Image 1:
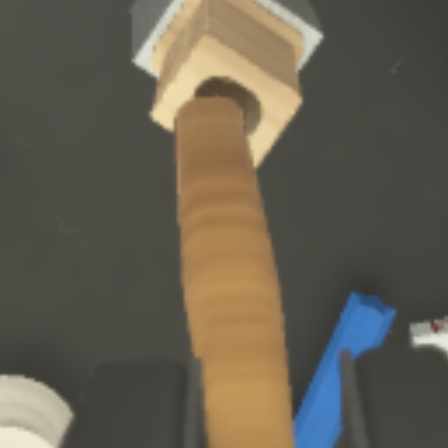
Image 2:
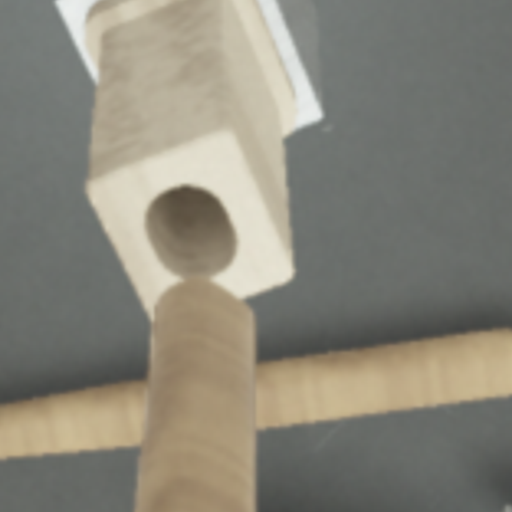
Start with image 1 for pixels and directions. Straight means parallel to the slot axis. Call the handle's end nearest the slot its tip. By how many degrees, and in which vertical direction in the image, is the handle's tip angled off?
2° up

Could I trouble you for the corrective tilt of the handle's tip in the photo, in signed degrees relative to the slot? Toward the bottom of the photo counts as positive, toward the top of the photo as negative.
+2°

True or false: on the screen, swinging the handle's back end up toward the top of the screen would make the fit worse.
False

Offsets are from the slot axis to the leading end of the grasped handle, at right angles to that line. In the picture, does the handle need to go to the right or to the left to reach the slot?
It needs to go to the right.

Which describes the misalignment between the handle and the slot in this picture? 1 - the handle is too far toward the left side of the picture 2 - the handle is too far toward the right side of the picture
1

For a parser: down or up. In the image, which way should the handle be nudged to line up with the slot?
down

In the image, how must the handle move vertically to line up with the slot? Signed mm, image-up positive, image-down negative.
-1 mm

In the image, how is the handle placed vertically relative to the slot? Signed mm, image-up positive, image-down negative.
+1 mm

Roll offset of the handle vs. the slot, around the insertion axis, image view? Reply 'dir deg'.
ccw 37

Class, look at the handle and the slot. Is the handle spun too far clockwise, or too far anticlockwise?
anticlockwise

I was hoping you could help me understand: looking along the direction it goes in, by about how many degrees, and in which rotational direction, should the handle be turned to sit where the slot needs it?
37° clockwise

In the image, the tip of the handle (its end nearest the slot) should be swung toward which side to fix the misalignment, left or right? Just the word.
right

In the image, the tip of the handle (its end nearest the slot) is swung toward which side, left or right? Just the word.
left

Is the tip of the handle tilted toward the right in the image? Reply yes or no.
no
